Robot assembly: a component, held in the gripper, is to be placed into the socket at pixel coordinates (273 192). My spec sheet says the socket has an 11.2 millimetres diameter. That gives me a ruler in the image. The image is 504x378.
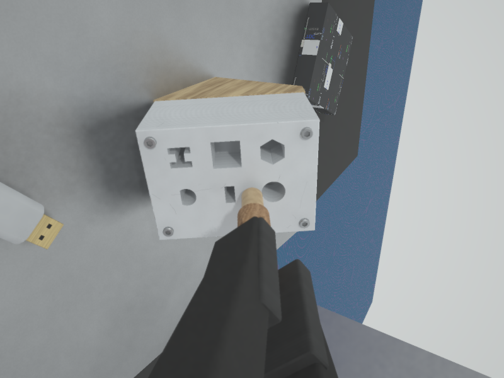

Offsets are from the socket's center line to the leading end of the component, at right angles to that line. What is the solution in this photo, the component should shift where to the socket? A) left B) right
B

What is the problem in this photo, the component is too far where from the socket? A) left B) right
A
